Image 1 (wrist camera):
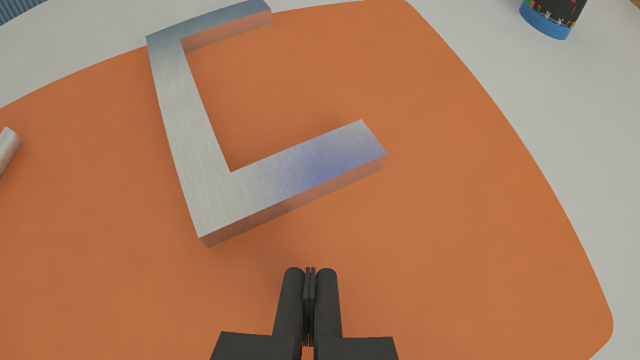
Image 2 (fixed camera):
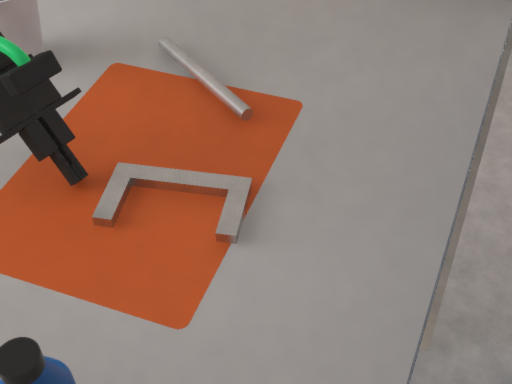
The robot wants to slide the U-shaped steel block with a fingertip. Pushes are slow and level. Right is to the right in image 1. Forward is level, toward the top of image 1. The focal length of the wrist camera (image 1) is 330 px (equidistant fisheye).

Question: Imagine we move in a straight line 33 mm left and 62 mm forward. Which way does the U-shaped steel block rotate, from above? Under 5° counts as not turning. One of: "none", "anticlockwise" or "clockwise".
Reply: none
